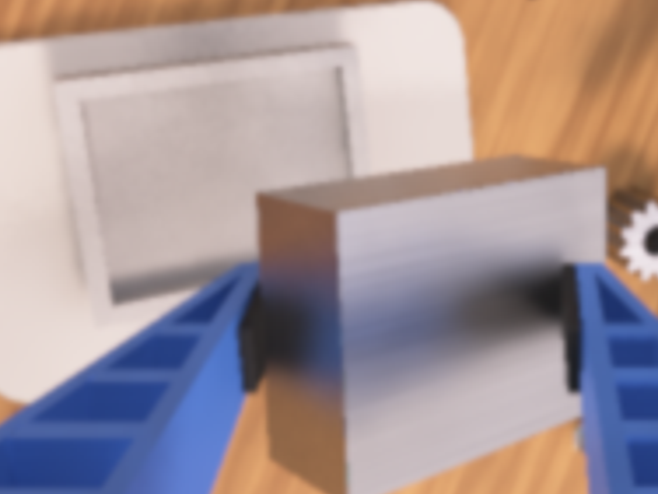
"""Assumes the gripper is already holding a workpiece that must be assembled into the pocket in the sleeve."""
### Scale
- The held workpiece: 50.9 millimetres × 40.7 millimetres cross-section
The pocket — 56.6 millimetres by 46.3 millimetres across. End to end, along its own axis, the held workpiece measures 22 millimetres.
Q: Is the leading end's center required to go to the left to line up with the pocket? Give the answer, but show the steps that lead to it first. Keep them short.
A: Leading end at (402, 292), pocket at (230, 183)
Gap along the axis ≈ 76.8 mm
Pushed straight in, it lands at (306, 189)
Its miss has a component of 75.4 px to the right
Scale that way ≈ 4.44 px/mm
Offset = 75.4 / 4.44 = 17.0 mm
Answer: Yes
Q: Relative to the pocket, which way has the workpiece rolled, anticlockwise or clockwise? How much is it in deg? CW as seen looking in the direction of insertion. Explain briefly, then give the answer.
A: Across its leading end, its midline runs from (398, 171) to (405, 410)
Matched to the pocket, that would run from (388, 173) to (415, 406)
So it's rolled about 6° clockwise
Answer: Clockwise, 6°
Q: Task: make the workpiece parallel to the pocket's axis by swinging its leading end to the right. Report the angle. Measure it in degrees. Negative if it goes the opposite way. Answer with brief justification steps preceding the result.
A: Leading end at (402, 292)
20 mm back along its center line: (479, 317)
If it were straight, that would be at (441, 334)
The difference has a component of 40.8 px to the right
At about 6.38 px/mm, that's 40.8 / 6.38 = 6.4 mm
Its back end leans asin(6.4 / 20) = 19° that way, so its leading end points to the left
Answer: +19
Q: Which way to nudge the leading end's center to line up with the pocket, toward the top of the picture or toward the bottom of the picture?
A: Up
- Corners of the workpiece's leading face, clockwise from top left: (255, 191), (514, 154), (518, 372), (267, 458)
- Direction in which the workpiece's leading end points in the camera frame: [-0.68, -0.07, 0.73]
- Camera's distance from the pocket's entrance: 24.0 cm
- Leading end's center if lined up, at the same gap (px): (298, 287)
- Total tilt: 19°
